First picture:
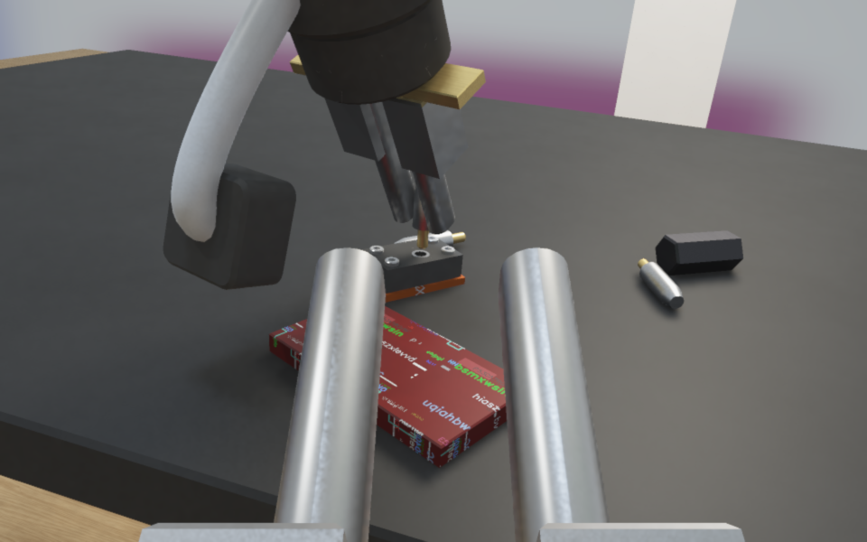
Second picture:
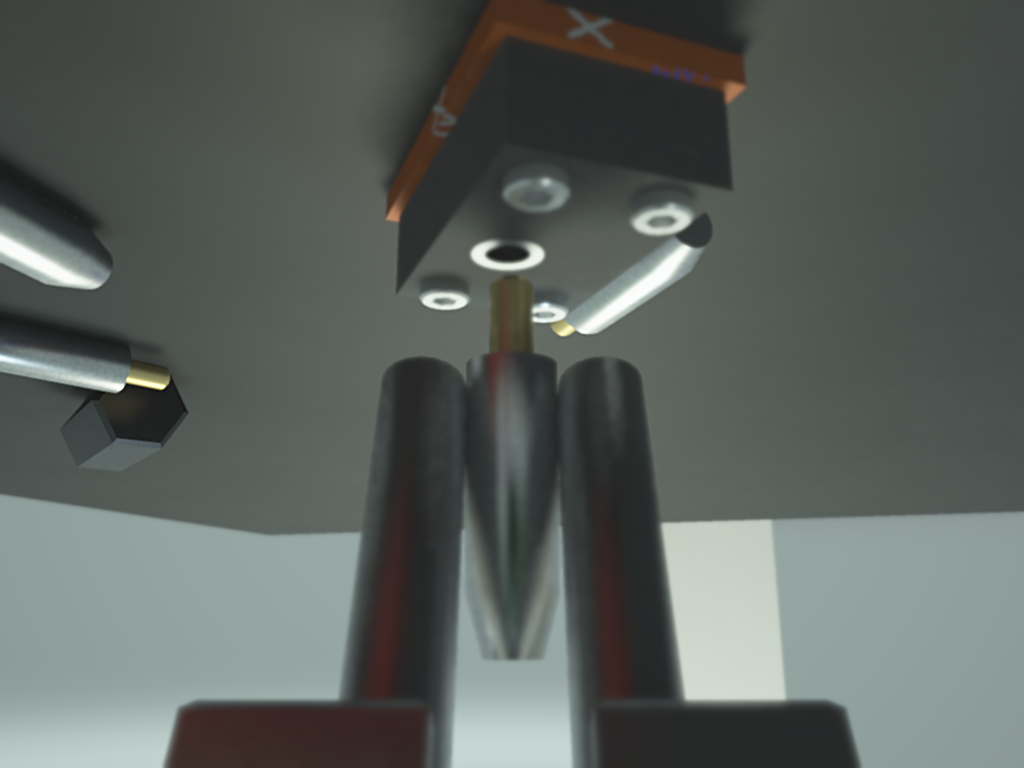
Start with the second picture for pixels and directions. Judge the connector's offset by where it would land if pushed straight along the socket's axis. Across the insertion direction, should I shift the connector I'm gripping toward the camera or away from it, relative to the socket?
I should shift it toward the camera.
